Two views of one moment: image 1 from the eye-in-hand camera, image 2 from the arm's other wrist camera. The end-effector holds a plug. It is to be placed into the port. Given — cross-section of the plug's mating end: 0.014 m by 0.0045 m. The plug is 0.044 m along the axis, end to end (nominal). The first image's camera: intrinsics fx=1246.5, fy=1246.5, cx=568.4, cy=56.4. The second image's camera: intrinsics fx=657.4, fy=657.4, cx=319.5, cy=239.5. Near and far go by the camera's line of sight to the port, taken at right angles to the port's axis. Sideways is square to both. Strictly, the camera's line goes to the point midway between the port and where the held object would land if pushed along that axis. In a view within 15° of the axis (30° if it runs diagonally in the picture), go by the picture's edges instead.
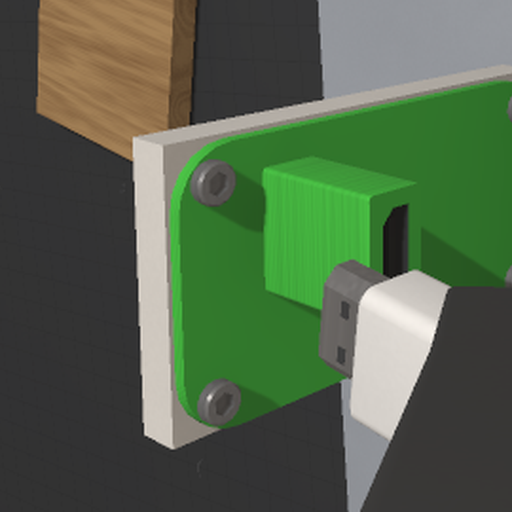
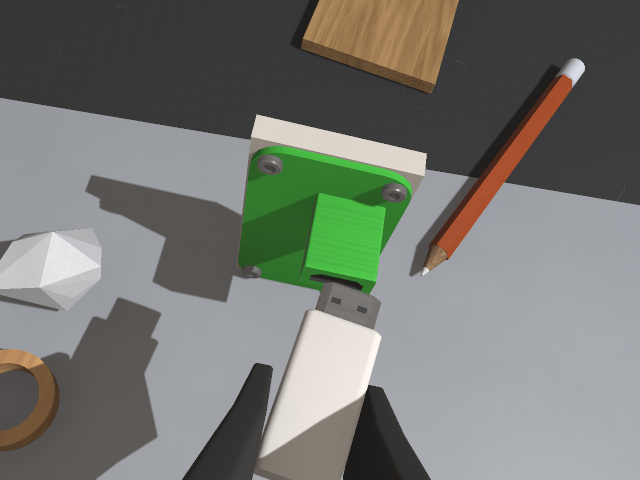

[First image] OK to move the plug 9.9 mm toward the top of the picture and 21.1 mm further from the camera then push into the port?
No. Tilt the plug's rear end 7° toward the top of the picture and 4° nearer to the camera, pivoting on its tip. Then make that move, and guide it straight in.
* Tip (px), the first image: [333, 314]
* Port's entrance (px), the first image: [395, 255]
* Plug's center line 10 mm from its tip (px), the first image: [389, 345]
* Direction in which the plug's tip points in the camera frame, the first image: [-0.78, -0.26, 0.57]
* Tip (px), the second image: [352, 292]
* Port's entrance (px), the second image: [336, 281]
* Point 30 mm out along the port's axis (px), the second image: [319, 389]
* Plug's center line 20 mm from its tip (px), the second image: [327, 372]
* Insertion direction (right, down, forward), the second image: [0.16, -0.87, 0.47]
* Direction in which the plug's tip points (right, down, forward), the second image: [0.30, -0.83, 0.47]
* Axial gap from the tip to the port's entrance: 12.6 mm
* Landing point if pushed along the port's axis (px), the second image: [359, 244]
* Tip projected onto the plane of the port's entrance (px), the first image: [267, 290]
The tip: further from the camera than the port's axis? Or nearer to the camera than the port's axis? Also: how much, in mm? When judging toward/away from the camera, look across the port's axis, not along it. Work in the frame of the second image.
22.9 mm nearer
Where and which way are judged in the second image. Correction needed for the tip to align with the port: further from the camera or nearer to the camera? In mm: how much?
22.9 mm further
